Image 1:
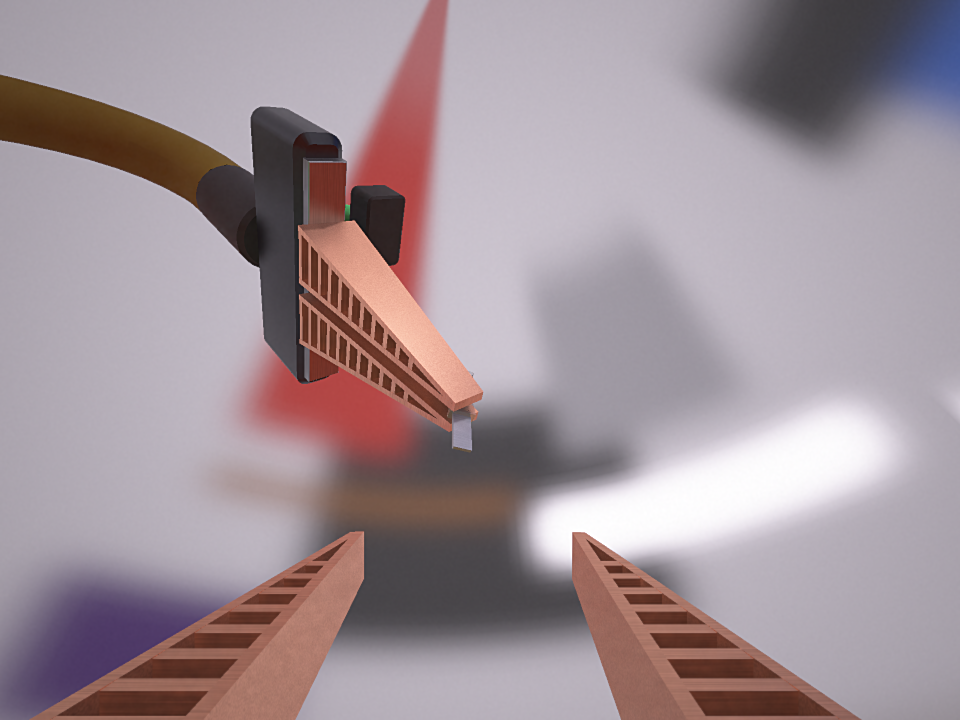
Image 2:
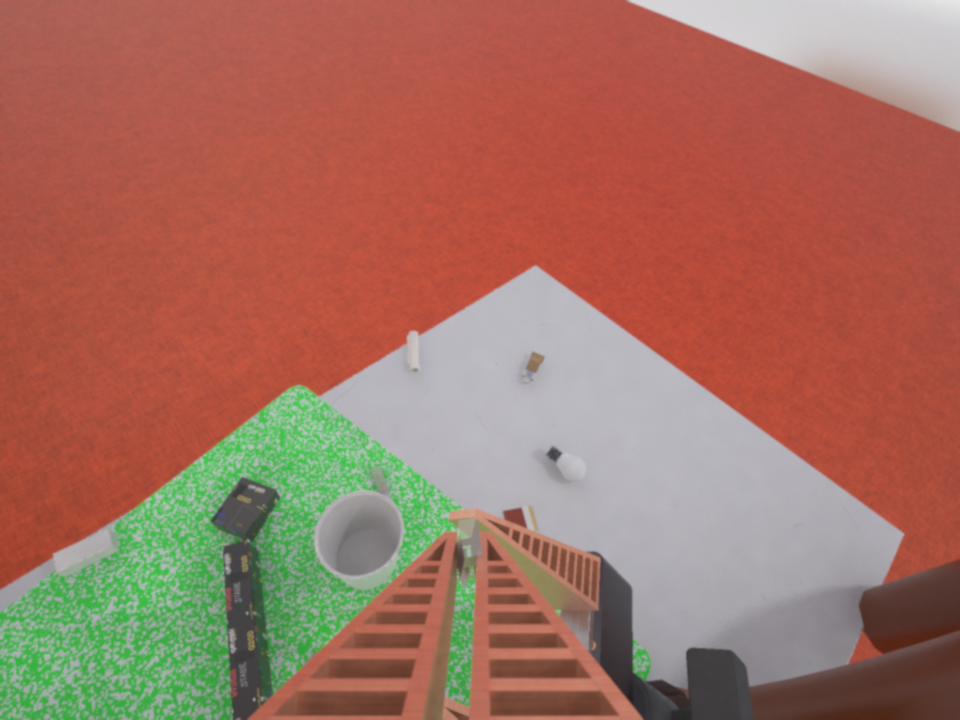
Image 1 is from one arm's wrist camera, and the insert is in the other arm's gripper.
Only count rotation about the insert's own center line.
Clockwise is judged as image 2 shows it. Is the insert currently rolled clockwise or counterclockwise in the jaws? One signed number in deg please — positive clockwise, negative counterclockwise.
-11.2
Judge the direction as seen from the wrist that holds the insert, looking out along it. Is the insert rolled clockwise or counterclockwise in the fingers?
Counterclockwise
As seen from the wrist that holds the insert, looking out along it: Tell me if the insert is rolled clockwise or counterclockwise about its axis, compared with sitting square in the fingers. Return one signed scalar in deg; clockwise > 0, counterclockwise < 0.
-11.2
